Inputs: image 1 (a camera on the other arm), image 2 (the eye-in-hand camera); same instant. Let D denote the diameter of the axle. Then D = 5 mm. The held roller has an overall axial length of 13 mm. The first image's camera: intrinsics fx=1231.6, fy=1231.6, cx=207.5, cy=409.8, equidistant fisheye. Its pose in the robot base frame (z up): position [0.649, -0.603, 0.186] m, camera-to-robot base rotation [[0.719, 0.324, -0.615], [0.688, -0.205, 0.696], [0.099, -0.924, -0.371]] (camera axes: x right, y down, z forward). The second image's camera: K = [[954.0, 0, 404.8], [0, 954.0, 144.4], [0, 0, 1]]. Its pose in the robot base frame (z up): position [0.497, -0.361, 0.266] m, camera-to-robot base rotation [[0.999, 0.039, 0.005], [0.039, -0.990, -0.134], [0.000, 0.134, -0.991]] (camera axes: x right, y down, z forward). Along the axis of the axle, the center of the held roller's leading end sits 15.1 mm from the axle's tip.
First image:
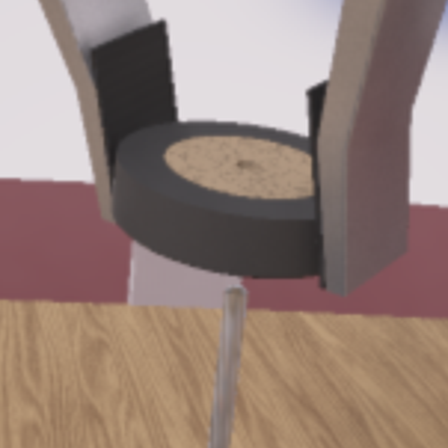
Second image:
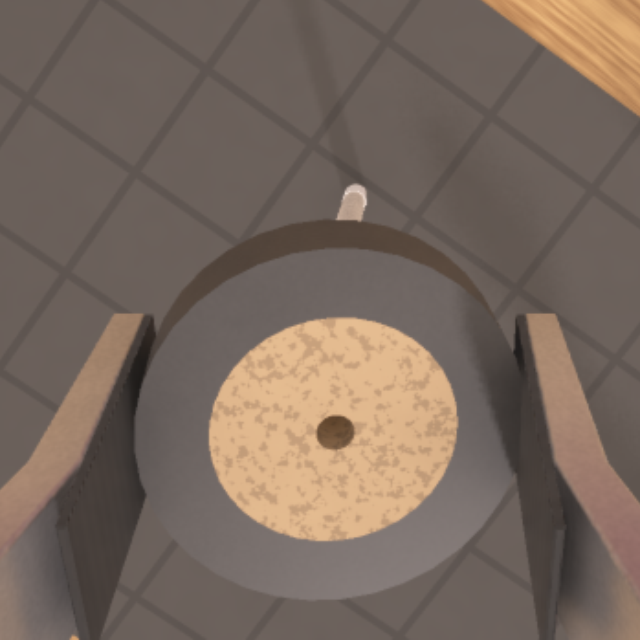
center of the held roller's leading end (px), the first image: [240, 222]
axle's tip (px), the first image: [237, 285]
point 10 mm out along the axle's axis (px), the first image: [242, 240]
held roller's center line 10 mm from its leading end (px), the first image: [247, 177]
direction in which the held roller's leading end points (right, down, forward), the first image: [-0.13, 0.84, 0.53]
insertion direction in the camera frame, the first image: [-0.10, 0.92, 0.37]
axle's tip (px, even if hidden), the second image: [320, 325]
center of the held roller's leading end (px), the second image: [329, 387]
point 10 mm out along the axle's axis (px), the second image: [314, 346]
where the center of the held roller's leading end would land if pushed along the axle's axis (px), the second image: [337, 352]
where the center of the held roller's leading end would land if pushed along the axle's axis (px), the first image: [232, 292]

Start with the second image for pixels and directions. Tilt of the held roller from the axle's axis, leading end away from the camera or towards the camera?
towards

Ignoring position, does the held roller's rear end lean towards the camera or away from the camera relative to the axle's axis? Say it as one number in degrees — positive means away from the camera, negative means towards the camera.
+4

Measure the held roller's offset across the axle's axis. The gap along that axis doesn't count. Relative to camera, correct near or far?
Near

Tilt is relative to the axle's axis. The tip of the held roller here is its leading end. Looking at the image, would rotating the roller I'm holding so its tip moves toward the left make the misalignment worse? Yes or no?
Yes

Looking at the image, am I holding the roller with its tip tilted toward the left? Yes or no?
Yes
